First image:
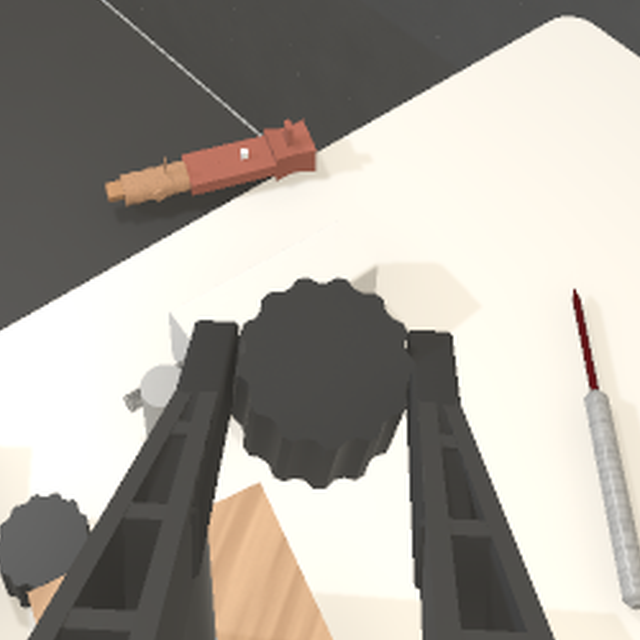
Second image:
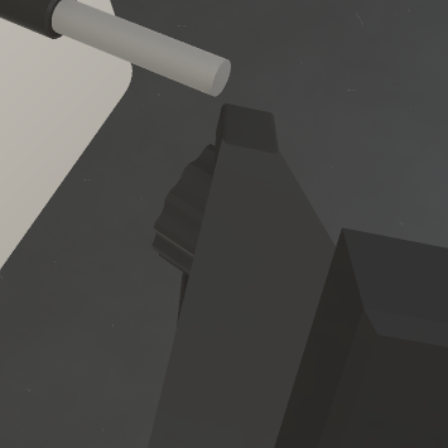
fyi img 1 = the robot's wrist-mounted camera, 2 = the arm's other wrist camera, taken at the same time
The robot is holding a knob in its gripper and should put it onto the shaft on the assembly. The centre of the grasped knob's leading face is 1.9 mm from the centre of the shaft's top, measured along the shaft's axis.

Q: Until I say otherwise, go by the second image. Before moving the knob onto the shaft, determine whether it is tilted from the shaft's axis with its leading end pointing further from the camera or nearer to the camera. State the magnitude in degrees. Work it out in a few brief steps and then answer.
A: Leading end at (195, 197)
10 mm back along its center line: (237, 224)
If it were straight, that would be at (241, 218)
The difference has a component of 0.7 px nearer to the camera
At about 1.41 px/mm, that's 0.7 / 1.41 = 0.5 mm
Its back end leans asin(0.5 / 10) = 3° that way, so its leading end points further from the camera
Answer: further, 3°
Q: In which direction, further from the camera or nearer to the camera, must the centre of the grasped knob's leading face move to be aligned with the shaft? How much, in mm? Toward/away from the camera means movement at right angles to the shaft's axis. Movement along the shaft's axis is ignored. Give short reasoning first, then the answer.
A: The second image: leading end at (195, 197), shaft at (221, 78)
The first image: leading end at (315, 401), shaft at (163, 385)
Let g be the gap along the axis, d the offset away from the second image's camera, and s the offset downward in the second image
s ≈ 22.4 mm
In the second image it looks 3.9 mm out along the axis: 0.94 g + 0.34 d - 0.03 s = 3.9
In the first image it looks 22.4 mm across the axis (right is positive): 0.64 d + 0.77 s = 22.4
Solving: g = 2.0 mm, d = 8.0 mm
Answer: nearer, 8.0 mm
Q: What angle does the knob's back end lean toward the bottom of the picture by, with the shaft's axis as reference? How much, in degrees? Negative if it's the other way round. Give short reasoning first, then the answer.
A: Leading end at (195, 197)
10 mm back along its center line: (237, 224)
If it were straight, that would be at (241, 218)
The difference has a component of 6.9 px toward the bottom of the picture
At about 5.36 px/mm, that's 6.9 / 5.36 = 1.3 mm
Its back end leans asin(1.3 / 10) = 7° that way, so its leading end points toward the top of the picture
Answer: 7
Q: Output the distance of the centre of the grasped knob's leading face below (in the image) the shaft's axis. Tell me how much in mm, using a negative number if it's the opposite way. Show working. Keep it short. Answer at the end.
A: Leading end at (195, 197), shaft at (221, 78)
Gap along the axis ≈ 1.9 mm
Pushed straight on, it lands at (187, 193)
Its miss has a component of 119.1 px toward the bottom of the picture
Scale that way ≈ 5.31 px/mm
Offset = 119.1 / 5.31 = 22.4 mm
Answer: 22.4
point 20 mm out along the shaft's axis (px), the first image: (155, 311)
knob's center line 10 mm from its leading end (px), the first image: (322, 372)
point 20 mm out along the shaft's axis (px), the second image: (319, 117)
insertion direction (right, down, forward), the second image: [-0.89, -0.36, 0.29]
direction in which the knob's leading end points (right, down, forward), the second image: [-0.82, -0.46, 0.34]
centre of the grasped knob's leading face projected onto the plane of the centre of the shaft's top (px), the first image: (314, 407)
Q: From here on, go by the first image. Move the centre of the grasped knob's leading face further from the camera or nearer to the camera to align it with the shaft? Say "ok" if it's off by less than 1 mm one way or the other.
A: further
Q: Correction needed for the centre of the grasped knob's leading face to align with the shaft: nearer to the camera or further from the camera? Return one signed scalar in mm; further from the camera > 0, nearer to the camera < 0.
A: 5.4
